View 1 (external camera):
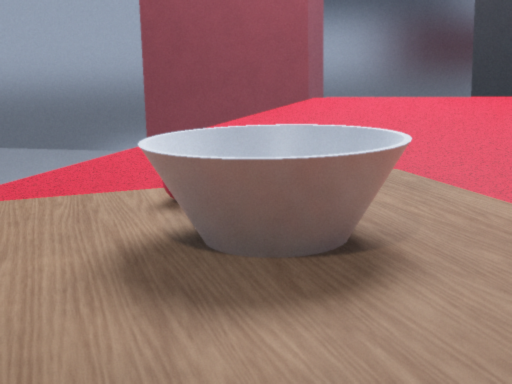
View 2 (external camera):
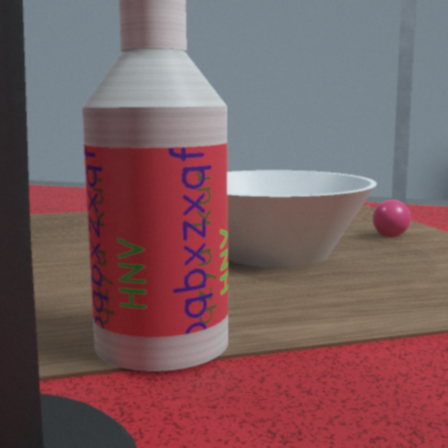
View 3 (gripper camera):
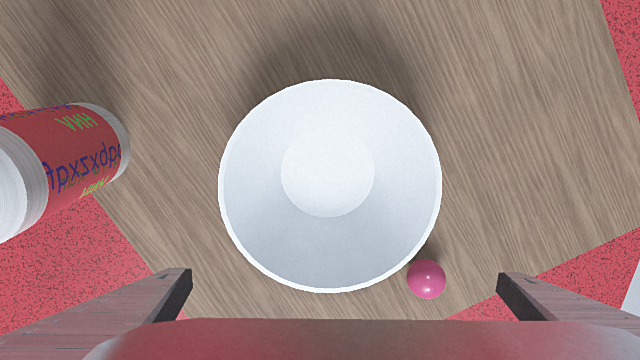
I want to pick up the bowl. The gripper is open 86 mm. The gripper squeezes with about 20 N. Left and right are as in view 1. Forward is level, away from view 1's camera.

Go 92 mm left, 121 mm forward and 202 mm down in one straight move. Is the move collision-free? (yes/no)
no
